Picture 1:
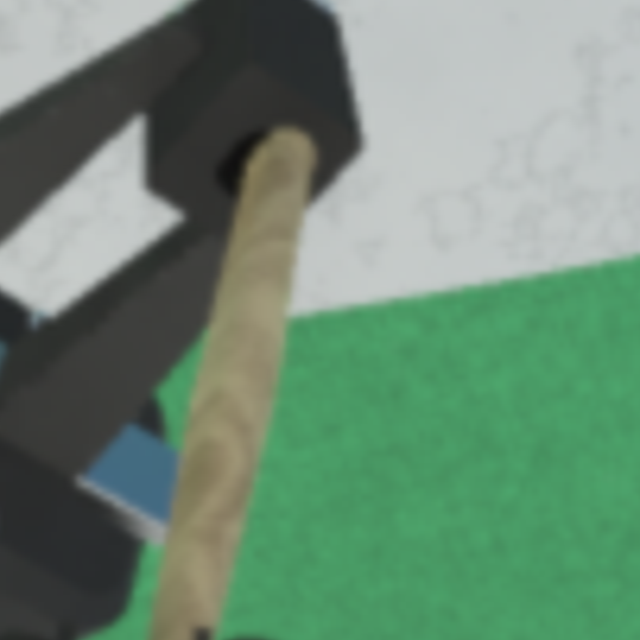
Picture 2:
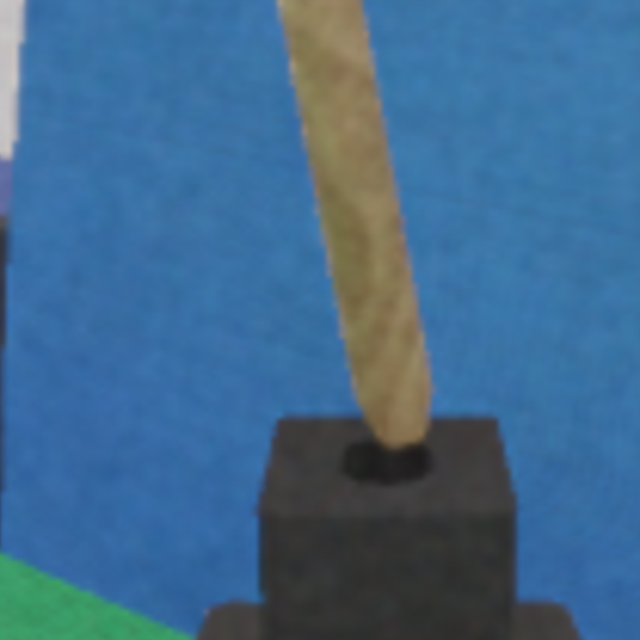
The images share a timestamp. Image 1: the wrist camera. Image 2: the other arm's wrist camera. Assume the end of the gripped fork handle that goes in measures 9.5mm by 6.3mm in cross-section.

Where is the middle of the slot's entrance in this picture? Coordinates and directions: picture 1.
(253, 165)
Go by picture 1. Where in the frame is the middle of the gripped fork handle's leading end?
(283, 149)
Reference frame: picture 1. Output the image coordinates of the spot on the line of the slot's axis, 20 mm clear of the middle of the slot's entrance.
(260, 253)
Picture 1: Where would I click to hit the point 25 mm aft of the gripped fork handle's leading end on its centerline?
(265, 240)
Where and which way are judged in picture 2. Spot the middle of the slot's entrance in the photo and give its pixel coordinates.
(387, 460)
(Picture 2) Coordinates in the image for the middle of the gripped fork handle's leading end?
(401, 432)
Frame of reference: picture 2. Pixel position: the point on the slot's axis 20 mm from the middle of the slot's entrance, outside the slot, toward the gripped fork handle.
(385, 217)
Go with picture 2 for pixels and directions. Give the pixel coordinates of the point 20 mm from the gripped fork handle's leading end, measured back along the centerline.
(356, 201)
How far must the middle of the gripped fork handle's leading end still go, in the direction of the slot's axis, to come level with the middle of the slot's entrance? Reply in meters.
0.0008 m
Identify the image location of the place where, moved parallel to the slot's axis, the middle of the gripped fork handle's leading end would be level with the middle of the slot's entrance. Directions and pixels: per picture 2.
(401, 441)
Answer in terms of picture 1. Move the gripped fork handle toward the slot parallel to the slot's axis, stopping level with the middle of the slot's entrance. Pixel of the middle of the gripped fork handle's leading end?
(283, 146)
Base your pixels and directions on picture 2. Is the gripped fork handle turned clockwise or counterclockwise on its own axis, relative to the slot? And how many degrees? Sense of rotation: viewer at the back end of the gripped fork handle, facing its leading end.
6 deg counterclockwise
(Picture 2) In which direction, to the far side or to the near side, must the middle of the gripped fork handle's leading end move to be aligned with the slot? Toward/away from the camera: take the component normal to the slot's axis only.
Near side
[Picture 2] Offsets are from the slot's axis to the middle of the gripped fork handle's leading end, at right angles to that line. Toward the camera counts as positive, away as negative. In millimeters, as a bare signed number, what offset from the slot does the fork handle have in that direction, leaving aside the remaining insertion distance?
-4.4
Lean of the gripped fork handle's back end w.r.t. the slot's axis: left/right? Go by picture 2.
Left
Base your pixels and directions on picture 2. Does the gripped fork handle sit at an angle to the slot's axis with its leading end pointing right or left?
Right
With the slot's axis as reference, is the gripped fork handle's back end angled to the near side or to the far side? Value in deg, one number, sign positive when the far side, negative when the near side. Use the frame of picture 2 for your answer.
0
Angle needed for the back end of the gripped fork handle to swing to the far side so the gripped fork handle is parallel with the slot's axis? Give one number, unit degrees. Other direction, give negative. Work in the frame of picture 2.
0
